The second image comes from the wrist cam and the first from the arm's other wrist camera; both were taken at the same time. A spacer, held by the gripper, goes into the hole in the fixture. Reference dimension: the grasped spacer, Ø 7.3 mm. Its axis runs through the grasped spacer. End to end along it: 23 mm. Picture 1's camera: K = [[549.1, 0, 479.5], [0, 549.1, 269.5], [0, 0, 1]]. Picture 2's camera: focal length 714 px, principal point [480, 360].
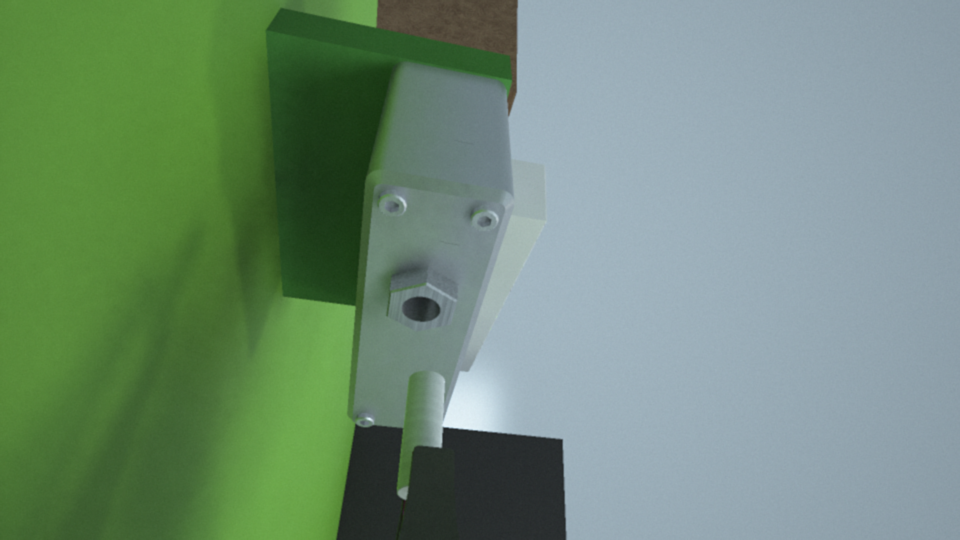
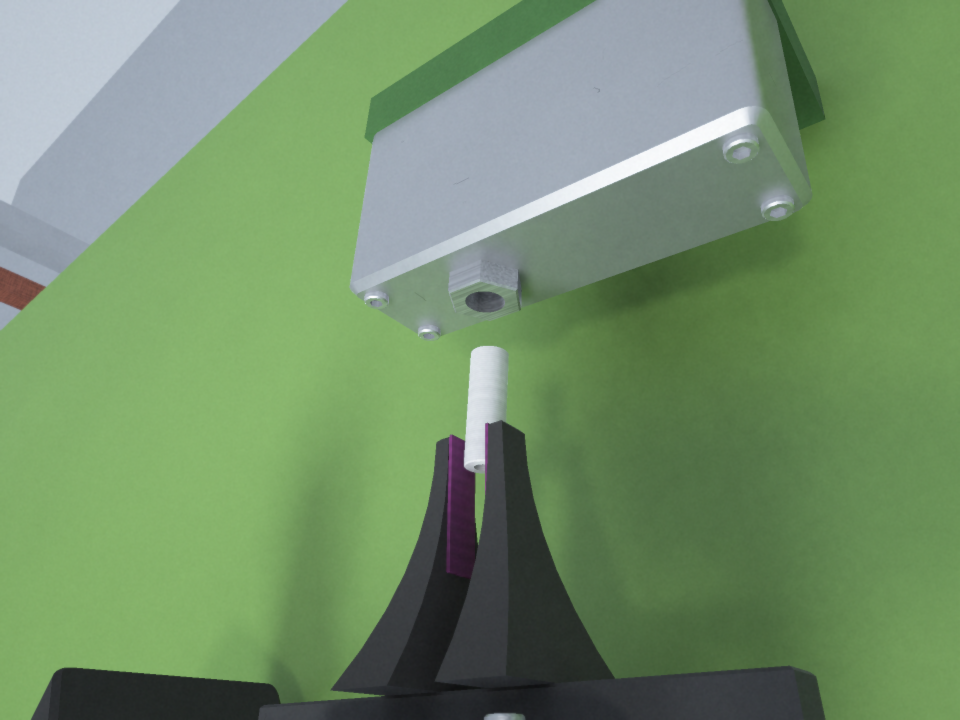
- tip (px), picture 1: [426, 381]
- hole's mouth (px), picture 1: [421, 309]
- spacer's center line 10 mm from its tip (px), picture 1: [423, 426]
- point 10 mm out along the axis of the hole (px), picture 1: [417, 347]
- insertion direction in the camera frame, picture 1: [0.00, -0.71, 0.70]
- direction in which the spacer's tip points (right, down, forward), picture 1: [0.00, -0.71, 0.70]
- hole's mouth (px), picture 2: [485, 302]
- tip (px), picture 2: [489, 354]
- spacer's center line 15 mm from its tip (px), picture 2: [486, 426]
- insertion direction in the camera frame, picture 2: [0.05, -0.89, 0.46]
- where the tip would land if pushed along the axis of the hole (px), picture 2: [493, 289]
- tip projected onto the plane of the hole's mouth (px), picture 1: [431, 323]

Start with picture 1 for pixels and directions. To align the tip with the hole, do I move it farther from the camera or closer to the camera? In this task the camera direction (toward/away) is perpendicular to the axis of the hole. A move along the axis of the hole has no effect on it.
closer

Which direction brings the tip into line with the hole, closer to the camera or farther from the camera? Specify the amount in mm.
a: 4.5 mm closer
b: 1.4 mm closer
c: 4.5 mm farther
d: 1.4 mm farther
a

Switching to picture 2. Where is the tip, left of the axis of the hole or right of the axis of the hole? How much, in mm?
1.5 mm right

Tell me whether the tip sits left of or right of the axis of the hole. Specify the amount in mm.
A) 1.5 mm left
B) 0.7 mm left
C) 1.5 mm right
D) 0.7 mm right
C
